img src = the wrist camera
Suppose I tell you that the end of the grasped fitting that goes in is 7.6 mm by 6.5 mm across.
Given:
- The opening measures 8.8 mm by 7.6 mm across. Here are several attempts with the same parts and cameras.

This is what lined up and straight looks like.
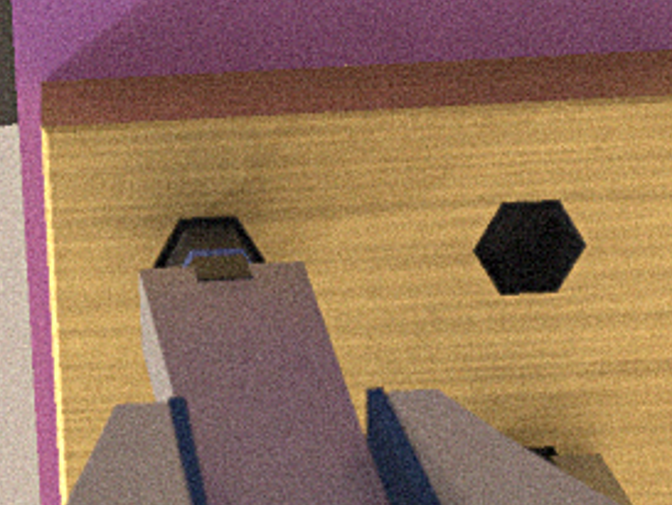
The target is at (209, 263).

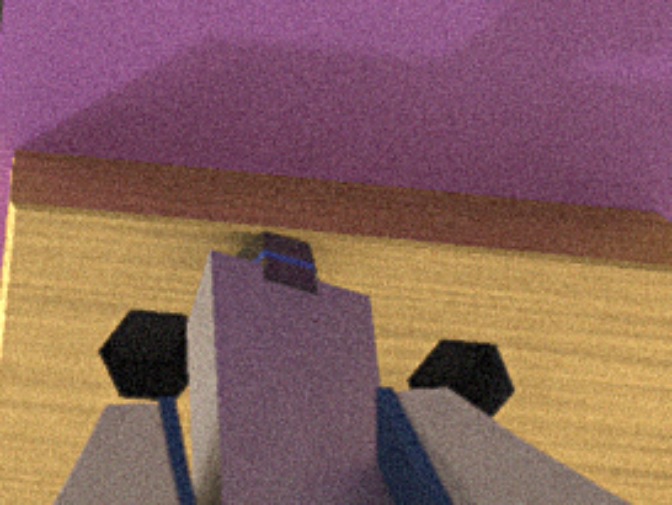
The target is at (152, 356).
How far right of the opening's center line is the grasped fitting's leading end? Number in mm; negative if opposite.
11.2

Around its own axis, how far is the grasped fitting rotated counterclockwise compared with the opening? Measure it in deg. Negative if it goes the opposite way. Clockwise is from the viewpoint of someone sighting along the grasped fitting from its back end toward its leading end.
-9

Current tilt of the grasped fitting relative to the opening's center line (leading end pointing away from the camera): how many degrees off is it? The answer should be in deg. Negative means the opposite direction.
3

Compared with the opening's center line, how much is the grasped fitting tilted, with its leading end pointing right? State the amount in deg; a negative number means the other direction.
6

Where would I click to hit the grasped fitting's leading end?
(274, 272)

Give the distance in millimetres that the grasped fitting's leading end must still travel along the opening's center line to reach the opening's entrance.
2.0 mm

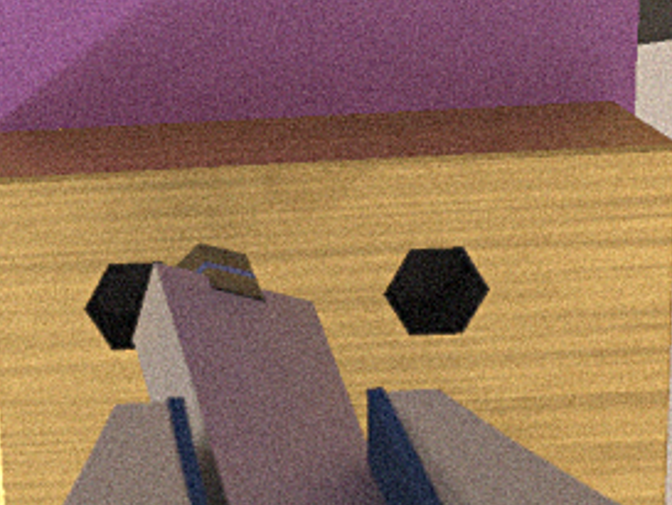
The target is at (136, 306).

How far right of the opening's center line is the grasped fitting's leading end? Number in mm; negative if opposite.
6.3

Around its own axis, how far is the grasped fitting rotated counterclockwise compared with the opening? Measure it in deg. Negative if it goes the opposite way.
-17

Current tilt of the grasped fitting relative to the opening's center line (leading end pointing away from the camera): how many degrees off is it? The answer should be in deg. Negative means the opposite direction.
2

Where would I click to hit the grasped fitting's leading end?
(211, 285)

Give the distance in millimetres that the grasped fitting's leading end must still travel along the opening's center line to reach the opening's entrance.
7.8 mm
